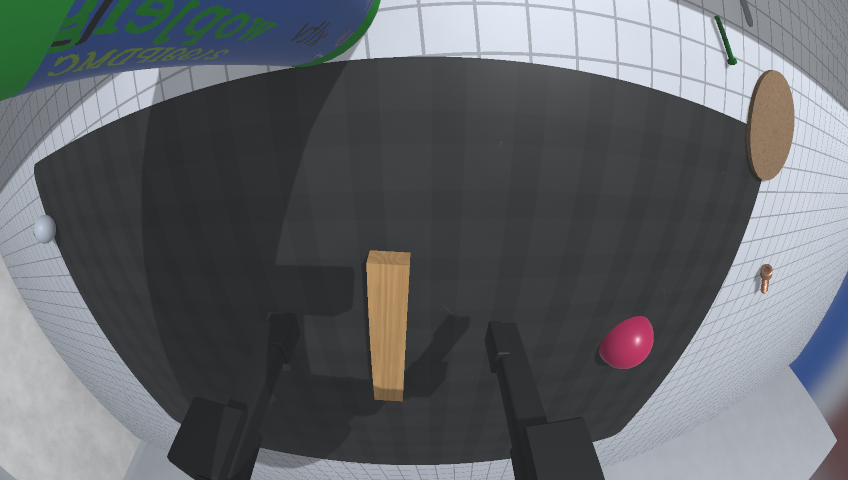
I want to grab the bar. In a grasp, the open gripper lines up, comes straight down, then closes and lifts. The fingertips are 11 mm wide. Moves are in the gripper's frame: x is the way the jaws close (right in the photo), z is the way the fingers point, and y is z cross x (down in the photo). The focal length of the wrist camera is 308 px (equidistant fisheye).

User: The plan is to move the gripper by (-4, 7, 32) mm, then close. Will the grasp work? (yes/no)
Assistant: yes
